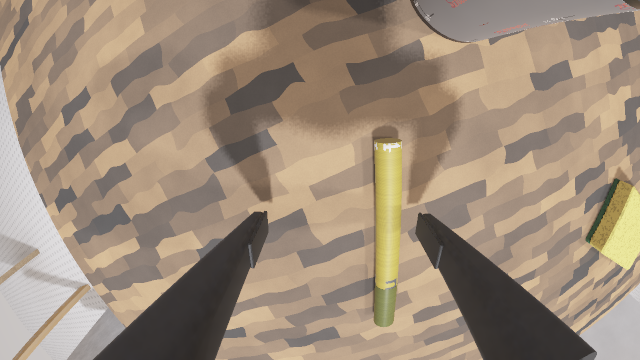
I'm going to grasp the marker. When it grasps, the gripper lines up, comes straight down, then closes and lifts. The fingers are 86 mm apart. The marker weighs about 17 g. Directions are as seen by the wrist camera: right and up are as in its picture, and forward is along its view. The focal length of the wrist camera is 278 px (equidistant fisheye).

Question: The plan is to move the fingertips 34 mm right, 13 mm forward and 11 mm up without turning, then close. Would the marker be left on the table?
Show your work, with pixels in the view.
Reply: Open fingertips: [326, 201] and [457, 201]
Their height above the table: 5 mm
Way in: clear.
The fingers overlap it by 11 mm from their tips.
Width at the pads: 15 mm
Once gripped, the pads press on it head-on.
Weight: about 17 g
Center of mass: [387, 247], 32 mm horizontally from the middle of where it's gripped
The pads can hold that.
Answer: No.

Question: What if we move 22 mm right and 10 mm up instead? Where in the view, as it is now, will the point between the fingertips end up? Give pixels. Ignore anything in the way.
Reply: [381, 204]

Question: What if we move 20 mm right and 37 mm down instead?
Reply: [376, 283]

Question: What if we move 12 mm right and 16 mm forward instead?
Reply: [360, 219]
